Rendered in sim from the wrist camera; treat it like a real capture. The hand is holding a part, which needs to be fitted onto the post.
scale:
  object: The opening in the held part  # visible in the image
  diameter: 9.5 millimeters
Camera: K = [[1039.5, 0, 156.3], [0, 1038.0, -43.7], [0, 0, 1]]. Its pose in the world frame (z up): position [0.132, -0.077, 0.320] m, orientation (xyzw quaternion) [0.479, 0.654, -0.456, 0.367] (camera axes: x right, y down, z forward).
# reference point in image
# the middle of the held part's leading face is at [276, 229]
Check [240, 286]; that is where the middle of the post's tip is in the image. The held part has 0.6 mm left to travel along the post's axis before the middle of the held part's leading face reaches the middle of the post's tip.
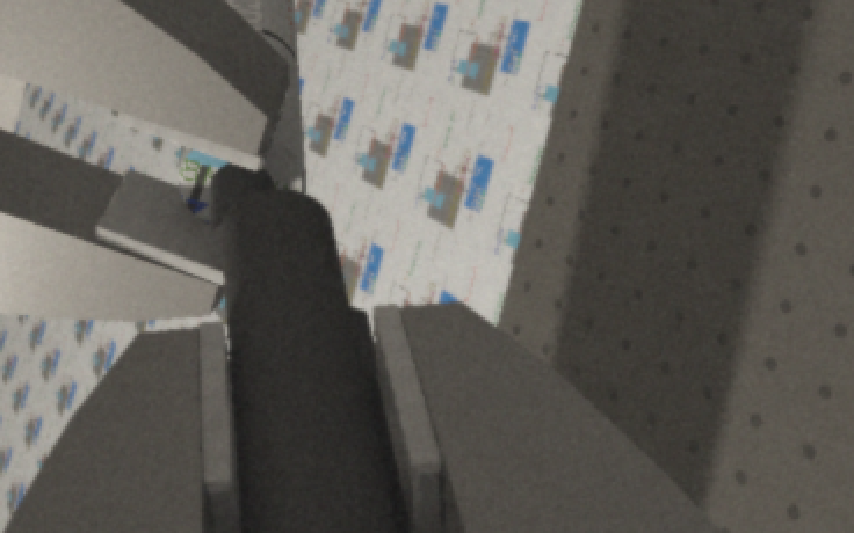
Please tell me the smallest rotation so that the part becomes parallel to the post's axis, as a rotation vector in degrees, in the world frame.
[5, -2, 0]
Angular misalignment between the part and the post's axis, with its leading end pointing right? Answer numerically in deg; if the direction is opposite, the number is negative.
-5
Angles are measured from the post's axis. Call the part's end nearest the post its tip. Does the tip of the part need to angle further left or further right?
Further right
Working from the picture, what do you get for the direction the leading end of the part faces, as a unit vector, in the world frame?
[-0.44, -0.89, -0.15]
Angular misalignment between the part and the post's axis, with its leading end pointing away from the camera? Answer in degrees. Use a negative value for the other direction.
-2
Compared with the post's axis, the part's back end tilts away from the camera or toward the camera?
away
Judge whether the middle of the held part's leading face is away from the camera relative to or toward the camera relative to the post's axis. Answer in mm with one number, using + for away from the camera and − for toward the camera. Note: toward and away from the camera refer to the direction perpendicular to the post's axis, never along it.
-8.8
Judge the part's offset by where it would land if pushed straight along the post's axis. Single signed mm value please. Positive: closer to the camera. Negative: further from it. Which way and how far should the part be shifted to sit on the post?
-8.8
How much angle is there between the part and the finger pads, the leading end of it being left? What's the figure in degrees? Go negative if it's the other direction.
0
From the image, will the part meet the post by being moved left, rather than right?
Yes
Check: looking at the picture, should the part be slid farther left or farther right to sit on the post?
Farther left
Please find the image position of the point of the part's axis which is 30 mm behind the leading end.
[313, 499]
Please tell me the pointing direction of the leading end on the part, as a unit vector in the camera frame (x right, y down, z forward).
[0.00, -0.49, 0.87]
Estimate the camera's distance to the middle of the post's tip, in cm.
12.0 cm
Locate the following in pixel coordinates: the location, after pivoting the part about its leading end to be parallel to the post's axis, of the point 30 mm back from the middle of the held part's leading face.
[283, 491]
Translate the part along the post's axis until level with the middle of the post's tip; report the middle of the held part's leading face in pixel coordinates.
[276, 225]
